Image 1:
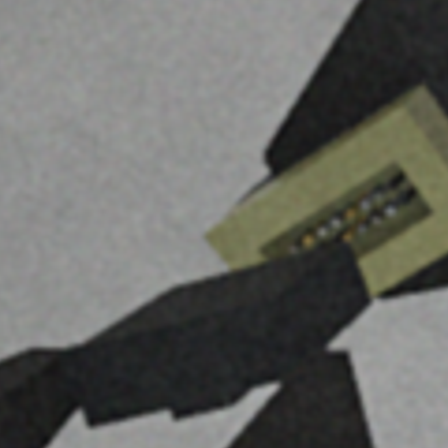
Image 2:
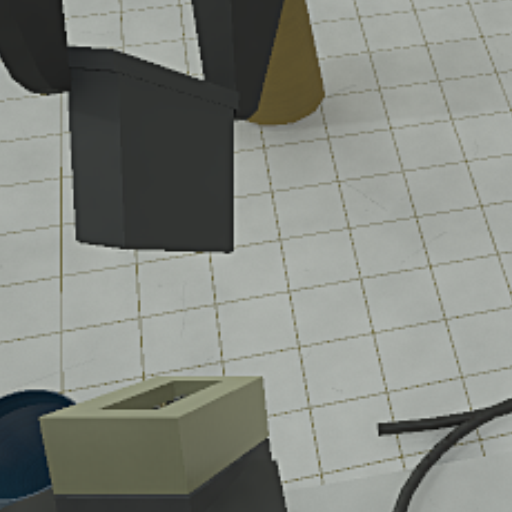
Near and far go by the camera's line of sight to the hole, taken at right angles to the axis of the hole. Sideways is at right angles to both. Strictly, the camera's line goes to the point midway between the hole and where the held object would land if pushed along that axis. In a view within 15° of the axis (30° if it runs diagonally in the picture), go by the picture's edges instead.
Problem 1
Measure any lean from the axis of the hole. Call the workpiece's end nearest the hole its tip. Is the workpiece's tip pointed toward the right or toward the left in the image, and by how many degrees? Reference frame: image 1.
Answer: Toward the right, 4°
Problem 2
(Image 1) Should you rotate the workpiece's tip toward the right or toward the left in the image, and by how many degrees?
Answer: Toward the left, 4°
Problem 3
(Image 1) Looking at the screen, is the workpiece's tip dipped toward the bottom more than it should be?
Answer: Yes
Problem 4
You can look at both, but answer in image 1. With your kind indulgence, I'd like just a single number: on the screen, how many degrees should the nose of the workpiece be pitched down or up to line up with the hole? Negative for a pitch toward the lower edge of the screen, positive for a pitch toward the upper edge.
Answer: +5°
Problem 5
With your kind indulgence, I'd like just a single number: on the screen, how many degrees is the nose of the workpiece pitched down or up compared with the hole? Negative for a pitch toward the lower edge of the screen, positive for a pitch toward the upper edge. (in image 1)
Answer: -5°
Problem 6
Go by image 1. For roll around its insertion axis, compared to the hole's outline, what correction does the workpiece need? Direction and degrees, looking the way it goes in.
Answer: Counterclockwise 15°
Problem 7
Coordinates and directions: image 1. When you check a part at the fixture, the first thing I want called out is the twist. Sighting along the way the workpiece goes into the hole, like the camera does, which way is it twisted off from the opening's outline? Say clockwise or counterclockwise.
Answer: clockwise
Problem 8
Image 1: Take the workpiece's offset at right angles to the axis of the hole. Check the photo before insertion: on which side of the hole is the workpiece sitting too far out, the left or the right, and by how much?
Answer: The left, 2.0 mm
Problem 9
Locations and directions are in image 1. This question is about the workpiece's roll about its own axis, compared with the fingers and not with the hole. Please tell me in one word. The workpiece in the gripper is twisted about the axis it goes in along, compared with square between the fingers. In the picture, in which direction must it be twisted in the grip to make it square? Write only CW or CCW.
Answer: CW
